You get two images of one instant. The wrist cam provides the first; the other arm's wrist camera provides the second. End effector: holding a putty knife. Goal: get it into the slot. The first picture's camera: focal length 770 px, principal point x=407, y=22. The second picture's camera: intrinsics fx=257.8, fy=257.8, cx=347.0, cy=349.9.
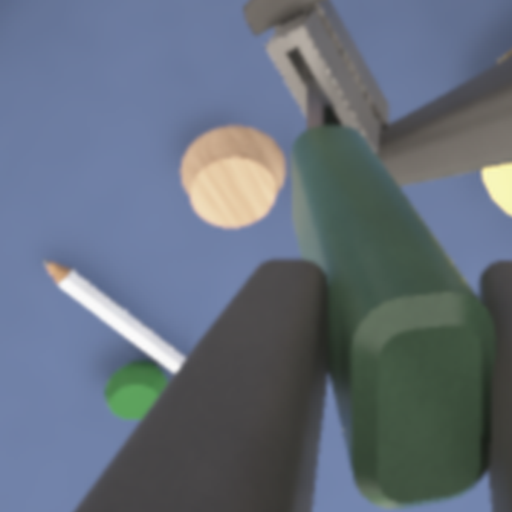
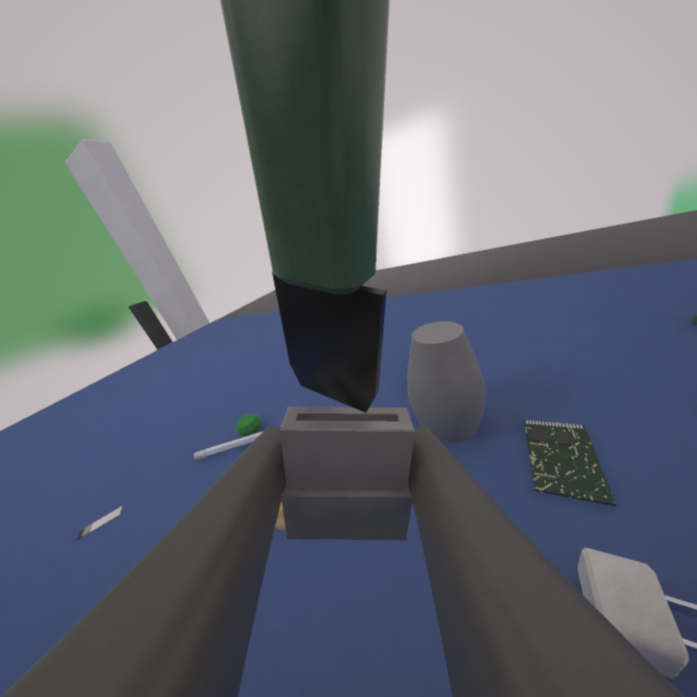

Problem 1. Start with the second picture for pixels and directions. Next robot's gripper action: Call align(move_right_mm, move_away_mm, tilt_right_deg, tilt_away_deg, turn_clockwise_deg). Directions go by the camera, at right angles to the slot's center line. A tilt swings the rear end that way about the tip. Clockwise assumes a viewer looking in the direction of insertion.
align(4.0, -5.5, 2, 13, -29)
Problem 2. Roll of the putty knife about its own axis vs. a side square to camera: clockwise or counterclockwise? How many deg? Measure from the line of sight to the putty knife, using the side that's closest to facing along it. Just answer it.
35° clockwise
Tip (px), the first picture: x=308, y=133
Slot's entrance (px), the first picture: x=321, y=102
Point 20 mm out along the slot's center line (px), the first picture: x=312, y=131
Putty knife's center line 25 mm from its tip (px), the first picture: x=322, y=164
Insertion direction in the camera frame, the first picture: [-0.01, -0.19, 0.98]
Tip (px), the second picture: x=332, y=397
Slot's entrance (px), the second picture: x=347, y=417
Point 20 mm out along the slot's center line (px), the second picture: x=348, y=348
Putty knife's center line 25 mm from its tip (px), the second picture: x=327, y=321
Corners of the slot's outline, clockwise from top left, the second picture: x=297, y=413, x=397, y=414, x=399, y=421, x=295, y=420
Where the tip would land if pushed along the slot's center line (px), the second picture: x=332, y=405
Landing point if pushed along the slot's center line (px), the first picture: x=310, y=129
